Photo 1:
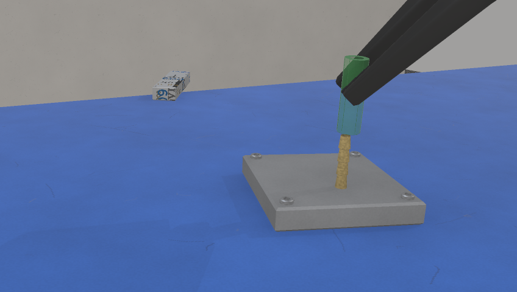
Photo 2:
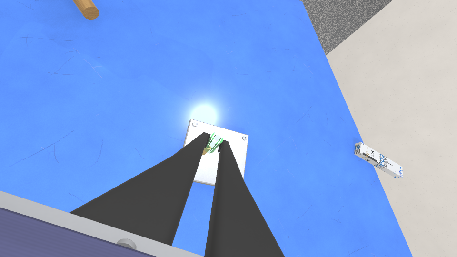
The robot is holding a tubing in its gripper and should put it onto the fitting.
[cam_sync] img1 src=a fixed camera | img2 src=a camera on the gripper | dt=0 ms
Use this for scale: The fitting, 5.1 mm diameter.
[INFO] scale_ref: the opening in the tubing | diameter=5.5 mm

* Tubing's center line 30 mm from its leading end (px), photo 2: (217, 138)
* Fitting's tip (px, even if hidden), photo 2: (208, 147)
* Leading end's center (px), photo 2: (209, 148)
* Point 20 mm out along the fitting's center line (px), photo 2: (215, 141)
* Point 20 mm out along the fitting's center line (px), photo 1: (350, 87)
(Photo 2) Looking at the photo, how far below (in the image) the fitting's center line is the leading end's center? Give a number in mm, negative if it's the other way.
+1.2
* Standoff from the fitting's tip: 1.5 mm
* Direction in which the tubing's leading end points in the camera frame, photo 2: [-0.28, 0.35, 0.89]
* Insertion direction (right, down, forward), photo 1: [-0.05, 0.96, 0.28]
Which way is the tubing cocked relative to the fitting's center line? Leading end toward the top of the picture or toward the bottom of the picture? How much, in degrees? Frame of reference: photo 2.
Down, 1°
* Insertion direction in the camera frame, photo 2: [-0.35, 0.33, 0.88]
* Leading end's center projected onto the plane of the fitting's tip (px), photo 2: (209, 148)
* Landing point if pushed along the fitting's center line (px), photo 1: (347, 135)
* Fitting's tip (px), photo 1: (345, 135)
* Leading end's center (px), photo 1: (348, 131)
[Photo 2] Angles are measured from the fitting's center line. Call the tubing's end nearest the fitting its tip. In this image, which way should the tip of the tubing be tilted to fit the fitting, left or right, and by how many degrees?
Left, 4 degrees
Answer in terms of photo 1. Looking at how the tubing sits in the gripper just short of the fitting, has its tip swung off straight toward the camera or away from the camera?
Its tip has swung 4° away from the camera.
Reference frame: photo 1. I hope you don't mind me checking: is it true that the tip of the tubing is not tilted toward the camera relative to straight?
Yes
